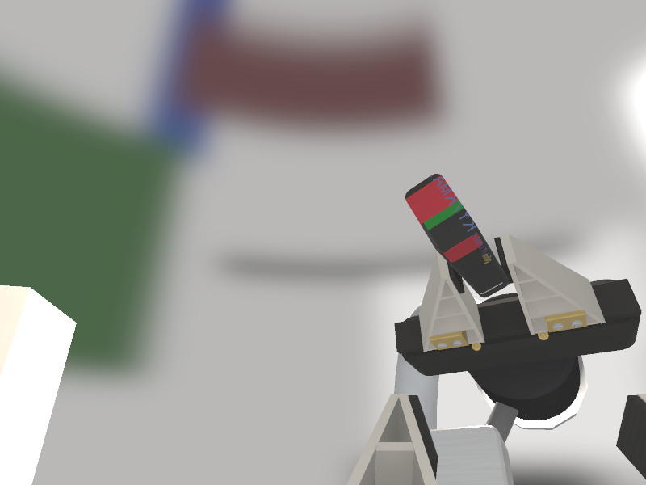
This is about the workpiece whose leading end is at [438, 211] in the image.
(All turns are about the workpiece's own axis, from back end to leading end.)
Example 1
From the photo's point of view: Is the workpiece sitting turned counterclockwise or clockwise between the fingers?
counterclockwise

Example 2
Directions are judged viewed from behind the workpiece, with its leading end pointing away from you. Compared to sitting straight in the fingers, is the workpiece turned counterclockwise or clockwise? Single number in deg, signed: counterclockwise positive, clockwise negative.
-18.0
